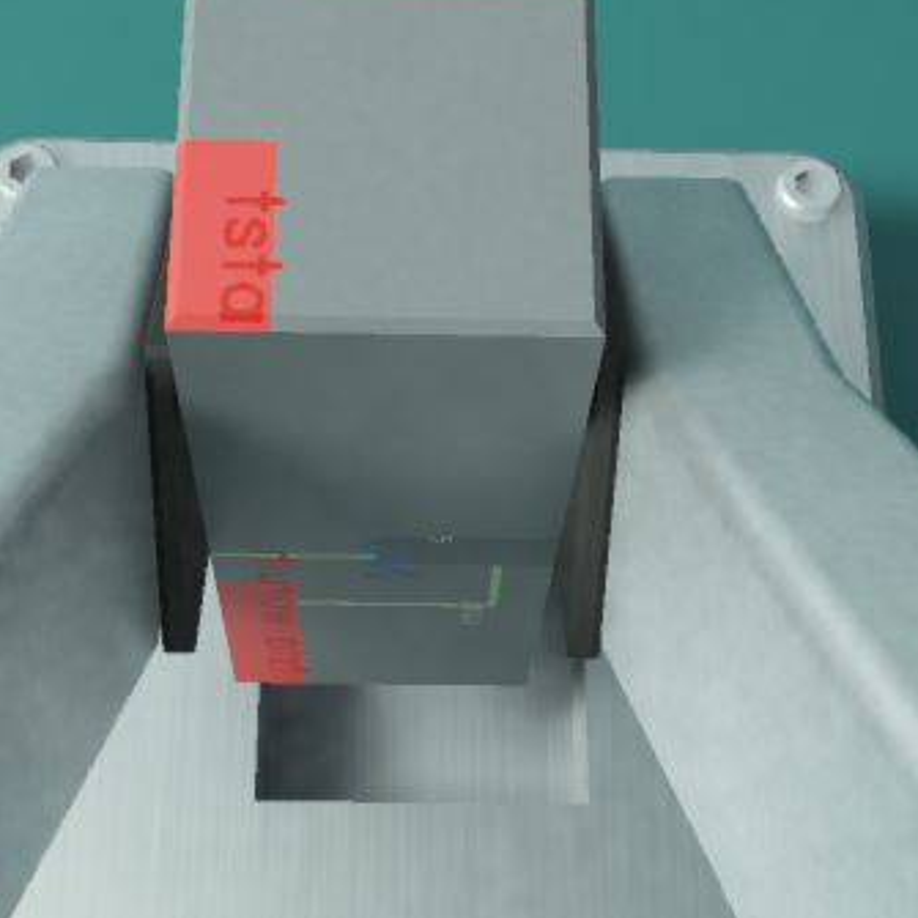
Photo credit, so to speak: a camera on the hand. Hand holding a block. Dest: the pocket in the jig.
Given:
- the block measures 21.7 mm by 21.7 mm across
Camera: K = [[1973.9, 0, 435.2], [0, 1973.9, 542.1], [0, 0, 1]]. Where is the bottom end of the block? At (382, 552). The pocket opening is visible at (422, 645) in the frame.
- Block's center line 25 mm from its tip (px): (385, 408)
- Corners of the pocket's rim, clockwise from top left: (266, 494), (580, 499), (588, 804), (254, 801)
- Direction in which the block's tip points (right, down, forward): [-0.03, 0.38, 0.92]
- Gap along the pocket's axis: 8.1 mm
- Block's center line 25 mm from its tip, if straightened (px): (385, 408)
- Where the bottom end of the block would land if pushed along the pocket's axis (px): (382, 590)
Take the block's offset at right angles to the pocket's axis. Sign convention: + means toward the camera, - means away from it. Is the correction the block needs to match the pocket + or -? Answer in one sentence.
The correction is +.
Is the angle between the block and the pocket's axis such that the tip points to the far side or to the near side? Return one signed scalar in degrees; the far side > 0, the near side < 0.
0.0
